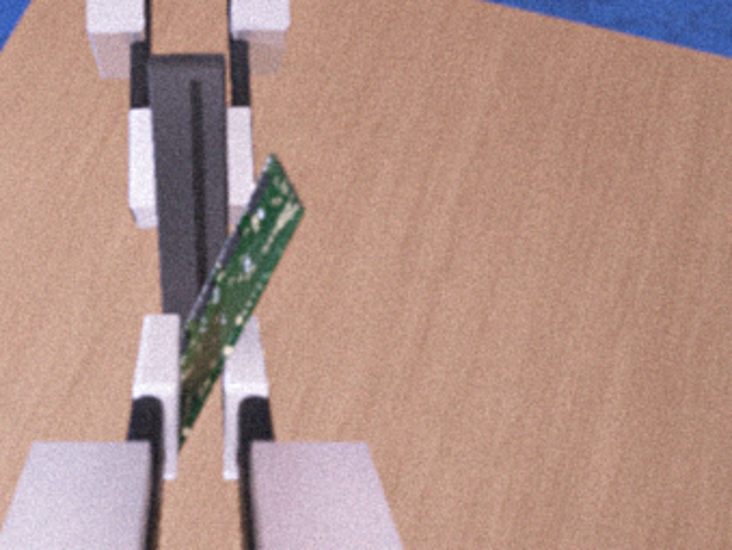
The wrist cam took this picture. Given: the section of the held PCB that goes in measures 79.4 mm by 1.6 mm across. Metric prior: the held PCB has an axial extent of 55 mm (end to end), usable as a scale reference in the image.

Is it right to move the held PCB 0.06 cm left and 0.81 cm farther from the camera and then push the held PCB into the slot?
Not yet. That move goes the wrong way. Tilt the held PCB's tail end 6.6 degrees farther from the camera, pivoting on its leading end. Twist it 26.5 degrees counterclockwise, as seen from its tail end. Move the held PCB 0.06 cm left and 0.81 cm closer to the camera. Then slide it straight in.
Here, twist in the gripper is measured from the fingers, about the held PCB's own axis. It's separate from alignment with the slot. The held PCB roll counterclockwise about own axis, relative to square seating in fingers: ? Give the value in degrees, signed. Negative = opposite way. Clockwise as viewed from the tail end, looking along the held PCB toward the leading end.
-24.6
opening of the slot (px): (200, 230)
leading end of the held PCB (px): (203, 296)
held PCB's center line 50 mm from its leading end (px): (202, 387)
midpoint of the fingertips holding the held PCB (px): (201, 356)
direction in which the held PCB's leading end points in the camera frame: [-0.03, -0.35, 0.94]
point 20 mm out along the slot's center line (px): (200, 260)
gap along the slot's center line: 2.39 cm
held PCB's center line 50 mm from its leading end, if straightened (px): (203, 413)
